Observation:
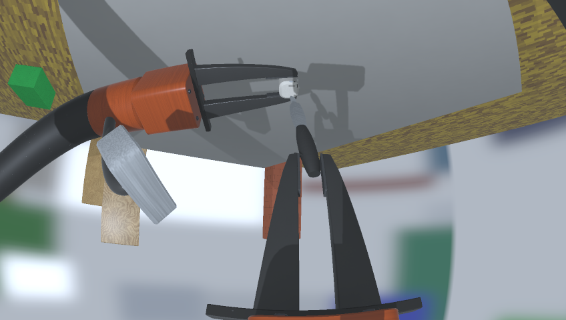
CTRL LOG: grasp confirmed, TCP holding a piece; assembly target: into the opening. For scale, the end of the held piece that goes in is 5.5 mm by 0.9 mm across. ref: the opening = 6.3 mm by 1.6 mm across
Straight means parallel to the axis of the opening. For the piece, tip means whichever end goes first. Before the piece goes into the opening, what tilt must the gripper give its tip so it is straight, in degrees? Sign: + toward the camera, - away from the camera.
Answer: -5.1°

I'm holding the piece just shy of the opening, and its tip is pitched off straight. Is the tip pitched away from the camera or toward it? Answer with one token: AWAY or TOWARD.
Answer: TOWARD

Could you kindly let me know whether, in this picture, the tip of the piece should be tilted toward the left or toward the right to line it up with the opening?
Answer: The tip should be tilted toward the right.

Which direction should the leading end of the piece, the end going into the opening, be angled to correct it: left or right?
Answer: right

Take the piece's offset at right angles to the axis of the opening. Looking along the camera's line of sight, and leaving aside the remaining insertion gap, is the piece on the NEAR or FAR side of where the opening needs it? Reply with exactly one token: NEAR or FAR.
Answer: NEAR
